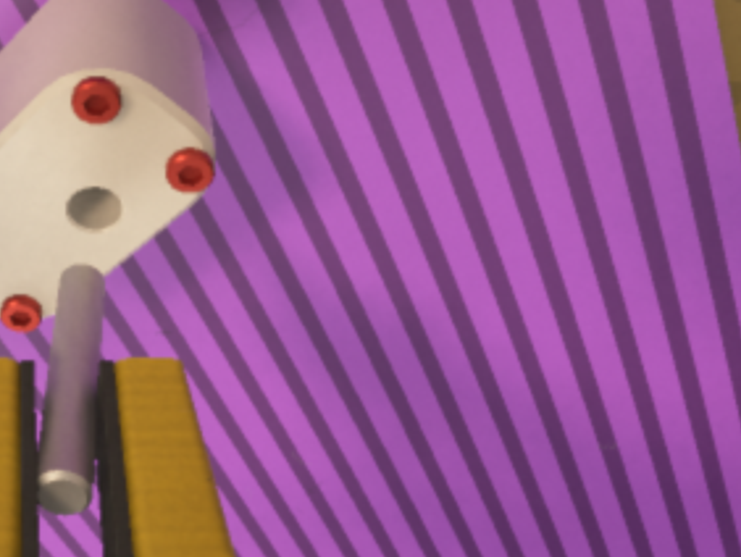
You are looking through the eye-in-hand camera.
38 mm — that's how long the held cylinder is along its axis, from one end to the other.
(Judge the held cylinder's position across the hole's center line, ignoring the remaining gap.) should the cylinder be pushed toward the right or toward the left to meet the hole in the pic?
toward the right
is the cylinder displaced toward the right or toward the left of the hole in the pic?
toward the left
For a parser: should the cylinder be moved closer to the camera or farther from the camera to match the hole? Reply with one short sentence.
It should be moved closer to the camera.
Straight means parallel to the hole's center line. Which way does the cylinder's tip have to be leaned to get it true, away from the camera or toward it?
Toward
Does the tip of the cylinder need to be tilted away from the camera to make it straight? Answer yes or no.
no
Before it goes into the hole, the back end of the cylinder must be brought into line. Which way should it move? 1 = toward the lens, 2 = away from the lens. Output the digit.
2
